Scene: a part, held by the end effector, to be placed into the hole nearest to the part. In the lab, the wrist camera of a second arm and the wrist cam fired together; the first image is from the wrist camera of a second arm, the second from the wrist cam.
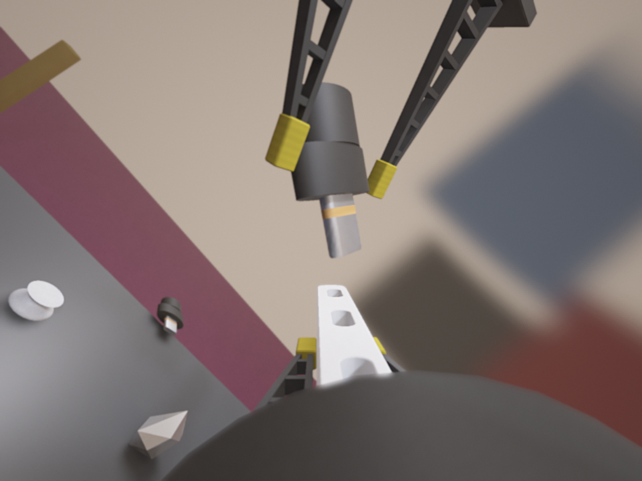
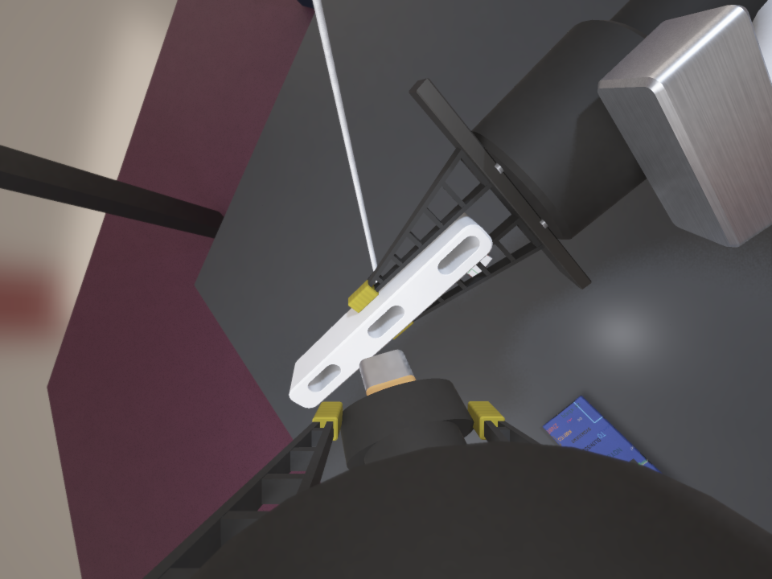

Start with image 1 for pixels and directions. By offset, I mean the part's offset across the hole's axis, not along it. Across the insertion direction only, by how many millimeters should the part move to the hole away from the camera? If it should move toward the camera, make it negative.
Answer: -5 mm
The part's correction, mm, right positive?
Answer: -2 mm
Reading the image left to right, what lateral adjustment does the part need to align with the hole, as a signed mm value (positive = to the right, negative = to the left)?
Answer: -2 mm
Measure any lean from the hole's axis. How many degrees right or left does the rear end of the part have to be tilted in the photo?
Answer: 9.9° right.
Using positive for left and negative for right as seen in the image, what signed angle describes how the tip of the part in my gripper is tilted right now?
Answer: -9.9°
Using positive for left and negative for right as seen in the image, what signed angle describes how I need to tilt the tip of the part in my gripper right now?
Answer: 9.9°
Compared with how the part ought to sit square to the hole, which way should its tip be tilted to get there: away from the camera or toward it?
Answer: Toward it
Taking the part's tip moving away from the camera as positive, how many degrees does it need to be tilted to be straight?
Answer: -4.1°
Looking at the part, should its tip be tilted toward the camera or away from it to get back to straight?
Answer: toward
